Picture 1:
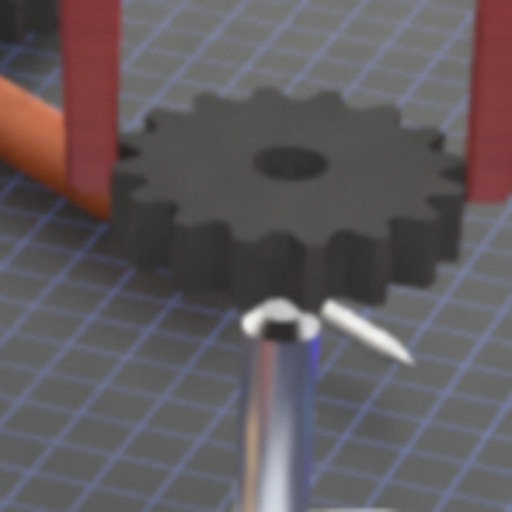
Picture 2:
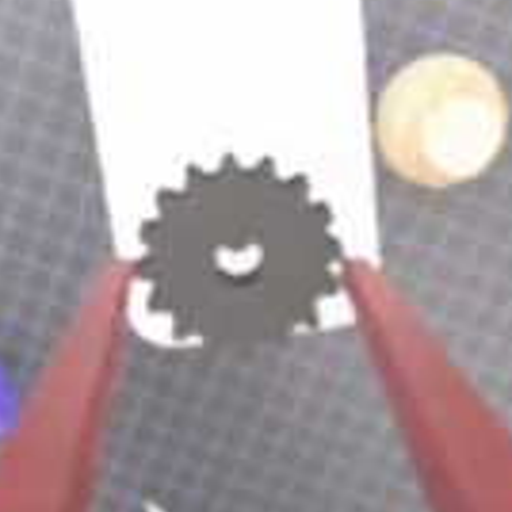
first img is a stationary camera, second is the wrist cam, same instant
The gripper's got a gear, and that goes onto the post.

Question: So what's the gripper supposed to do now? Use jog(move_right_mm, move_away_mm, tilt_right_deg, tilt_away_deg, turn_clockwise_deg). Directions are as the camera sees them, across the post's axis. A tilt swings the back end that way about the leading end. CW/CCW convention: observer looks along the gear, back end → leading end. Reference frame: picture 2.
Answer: jog(0.0, 0.0, 0, 0, 0)
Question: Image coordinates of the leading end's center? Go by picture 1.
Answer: (286, 230)
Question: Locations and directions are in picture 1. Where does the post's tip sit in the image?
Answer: (282, 310)
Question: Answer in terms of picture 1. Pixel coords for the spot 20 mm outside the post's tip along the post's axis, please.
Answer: (291, 136)
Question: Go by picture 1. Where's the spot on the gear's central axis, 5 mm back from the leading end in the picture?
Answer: (288, 187)
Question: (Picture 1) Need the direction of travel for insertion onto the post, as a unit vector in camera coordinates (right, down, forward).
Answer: [-0.04, 0.89, 0.45]
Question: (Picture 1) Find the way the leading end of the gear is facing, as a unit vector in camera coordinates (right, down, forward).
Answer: [-0.04, 0.89, 0.45]
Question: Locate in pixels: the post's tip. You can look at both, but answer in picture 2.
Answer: (236, 236)
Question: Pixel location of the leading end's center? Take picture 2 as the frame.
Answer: (238, 251)
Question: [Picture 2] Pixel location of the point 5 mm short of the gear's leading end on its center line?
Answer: (238, 259)
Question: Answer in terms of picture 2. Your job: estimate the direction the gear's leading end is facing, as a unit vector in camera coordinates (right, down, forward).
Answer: [0.00, -0.35, 0.94]
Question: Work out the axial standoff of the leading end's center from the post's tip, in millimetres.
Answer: 9
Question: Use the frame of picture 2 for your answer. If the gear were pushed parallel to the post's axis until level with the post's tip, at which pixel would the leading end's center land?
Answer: (236, 236)
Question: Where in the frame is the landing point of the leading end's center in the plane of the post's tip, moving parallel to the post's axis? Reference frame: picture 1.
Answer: (281, 310)
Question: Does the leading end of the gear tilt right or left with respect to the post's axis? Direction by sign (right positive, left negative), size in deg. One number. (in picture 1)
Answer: 0
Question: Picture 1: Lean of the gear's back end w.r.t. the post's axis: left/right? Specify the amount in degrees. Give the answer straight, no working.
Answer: 0 degrees
